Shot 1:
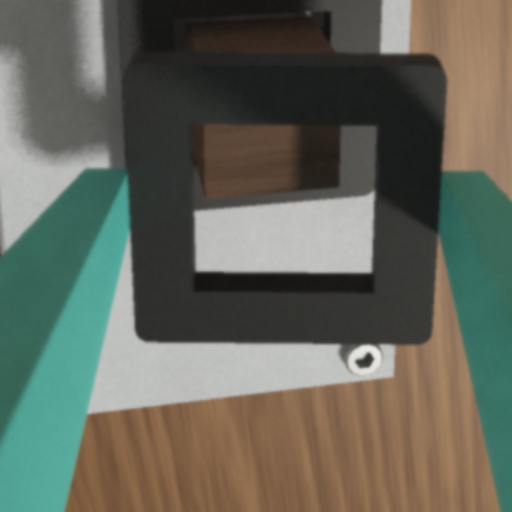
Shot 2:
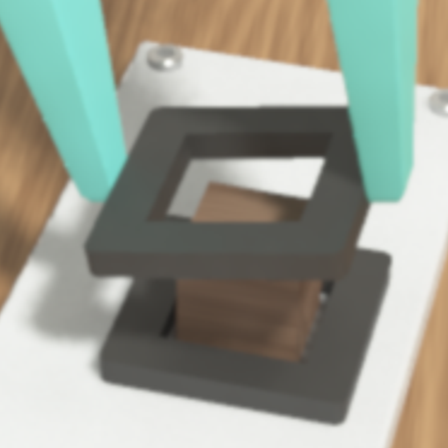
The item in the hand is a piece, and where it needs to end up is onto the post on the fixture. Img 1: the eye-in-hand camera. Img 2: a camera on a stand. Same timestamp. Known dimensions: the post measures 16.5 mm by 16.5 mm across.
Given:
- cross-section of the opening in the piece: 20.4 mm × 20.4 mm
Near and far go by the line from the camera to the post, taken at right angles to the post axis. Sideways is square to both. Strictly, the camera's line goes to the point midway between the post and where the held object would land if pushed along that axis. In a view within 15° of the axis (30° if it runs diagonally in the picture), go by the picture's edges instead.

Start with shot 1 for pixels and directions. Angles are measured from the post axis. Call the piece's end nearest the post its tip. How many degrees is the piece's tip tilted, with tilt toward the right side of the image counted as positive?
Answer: 10.6°
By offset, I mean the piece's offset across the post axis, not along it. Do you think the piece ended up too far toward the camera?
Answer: No
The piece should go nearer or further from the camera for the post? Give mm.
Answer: Nearer, 4 mm.
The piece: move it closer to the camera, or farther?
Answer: Closer
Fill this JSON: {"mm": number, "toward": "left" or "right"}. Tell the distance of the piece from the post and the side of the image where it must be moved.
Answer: {"mm": 2, "toward": "right"}
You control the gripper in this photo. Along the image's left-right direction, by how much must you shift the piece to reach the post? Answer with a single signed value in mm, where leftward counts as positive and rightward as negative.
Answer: -2 mm
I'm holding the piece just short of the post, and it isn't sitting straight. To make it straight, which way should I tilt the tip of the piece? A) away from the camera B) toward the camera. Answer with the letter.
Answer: B
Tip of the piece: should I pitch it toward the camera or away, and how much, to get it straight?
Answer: Toward, 4.4°
